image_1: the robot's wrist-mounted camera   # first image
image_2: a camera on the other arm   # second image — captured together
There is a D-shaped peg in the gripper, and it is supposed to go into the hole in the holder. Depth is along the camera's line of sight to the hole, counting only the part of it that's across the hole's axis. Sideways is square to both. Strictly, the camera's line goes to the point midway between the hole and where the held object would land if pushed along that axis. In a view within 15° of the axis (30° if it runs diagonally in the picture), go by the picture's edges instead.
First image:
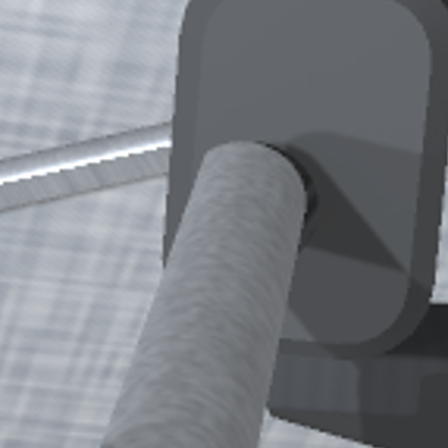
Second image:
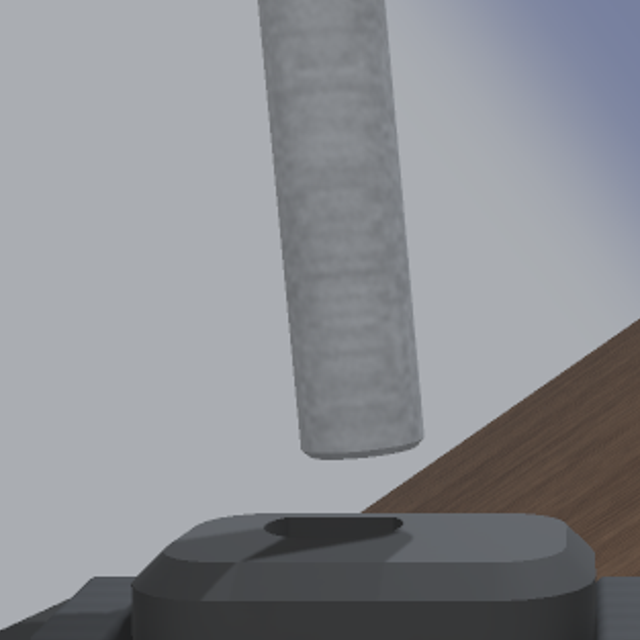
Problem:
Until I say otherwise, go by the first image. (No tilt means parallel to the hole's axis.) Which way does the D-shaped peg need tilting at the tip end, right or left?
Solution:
Right
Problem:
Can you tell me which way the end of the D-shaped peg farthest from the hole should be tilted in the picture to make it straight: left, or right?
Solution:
Left
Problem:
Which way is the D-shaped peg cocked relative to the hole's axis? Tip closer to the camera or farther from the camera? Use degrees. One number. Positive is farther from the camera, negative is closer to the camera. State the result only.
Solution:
-4
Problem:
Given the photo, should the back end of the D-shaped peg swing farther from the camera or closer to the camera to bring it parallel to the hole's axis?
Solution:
Closer
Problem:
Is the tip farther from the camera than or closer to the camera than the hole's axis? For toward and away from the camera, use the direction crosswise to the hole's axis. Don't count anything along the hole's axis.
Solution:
Closer
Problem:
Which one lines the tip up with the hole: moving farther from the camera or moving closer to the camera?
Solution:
Farther
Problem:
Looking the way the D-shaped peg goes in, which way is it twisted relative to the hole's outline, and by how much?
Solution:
Counterclockwise, 7°
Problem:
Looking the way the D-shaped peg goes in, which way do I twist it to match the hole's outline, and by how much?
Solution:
Clockwise, 7°
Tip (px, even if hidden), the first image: (244, 198)
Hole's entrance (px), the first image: (251, 207)
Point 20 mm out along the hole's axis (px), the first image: (228, 271)
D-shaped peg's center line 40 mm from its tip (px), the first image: (189, 391)
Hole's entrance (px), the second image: (334, 524)
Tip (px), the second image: (363, 450)
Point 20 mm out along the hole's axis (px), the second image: (331, 304)
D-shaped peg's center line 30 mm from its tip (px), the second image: (332, 116)
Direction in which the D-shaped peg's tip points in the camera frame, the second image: [0.08, 0.99, 0.07]
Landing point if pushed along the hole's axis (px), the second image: (364, 524)
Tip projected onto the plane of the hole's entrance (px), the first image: (251, 178)
